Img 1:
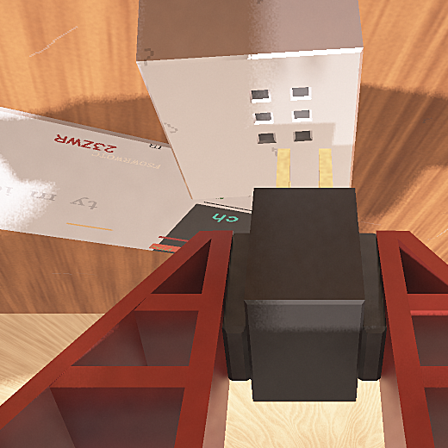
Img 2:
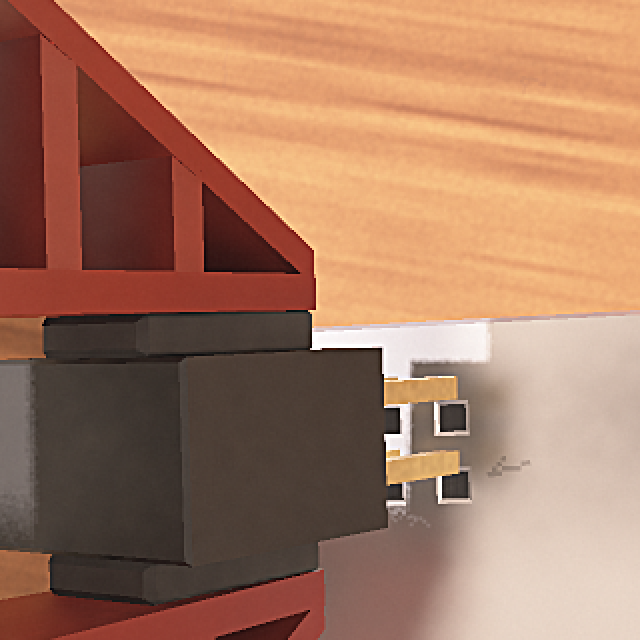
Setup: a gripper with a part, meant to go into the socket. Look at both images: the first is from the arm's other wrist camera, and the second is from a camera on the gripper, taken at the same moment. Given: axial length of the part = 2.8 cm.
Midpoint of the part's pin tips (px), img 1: (304, 185)
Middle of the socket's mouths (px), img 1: (282, 117)
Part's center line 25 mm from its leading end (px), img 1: (304, 337)
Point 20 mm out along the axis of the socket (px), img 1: (290, 259)
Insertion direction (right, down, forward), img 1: [-0.06, -0.92, 0.40]
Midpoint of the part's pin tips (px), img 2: (390, 423)
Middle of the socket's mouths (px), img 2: (387, 454)
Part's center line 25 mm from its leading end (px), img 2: (117, 454)
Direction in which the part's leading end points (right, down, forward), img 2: [0.57, -0.01, 0.83]
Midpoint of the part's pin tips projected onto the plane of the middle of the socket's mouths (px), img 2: (419, 422)
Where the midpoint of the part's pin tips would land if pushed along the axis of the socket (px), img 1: (300, 126)
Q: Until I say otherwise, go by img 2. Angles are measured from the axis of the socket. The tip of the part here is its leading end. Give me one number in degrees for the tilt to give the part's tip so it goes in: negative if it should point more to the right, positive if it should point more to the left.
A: +25°
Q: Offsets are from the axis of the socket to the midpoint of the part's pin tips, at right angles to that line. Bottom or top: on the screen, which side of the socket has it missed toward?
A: top
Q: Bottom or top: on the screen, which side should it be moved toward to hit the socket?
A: bottom
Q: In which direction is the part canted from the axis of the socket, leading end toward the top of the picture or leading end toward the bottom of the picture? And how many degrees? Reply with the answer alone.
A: Up, 4 deg
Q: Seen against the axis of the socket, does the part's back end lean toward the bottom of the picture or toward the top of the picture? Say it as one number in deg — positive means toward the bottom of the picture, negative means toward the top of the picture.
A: 4
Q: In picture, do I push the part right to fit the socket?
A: No
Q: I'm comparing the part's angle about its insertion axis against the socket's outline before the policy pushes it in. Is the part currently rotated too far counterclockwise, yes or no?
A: No.
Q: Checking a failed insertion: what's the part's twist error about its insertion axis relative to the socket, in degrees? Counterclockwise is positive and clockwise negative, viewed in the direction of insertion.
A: -2°
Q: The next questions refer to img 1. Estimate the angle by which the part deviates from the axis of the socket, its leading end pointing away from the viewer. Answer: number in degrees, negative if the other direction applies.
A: 25
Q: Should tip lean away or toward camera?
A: toward
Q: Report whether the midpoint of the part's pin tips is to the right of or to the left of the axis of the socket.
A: Right
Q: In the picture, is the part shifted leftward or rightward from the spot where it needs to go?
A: It's shifted rightward.
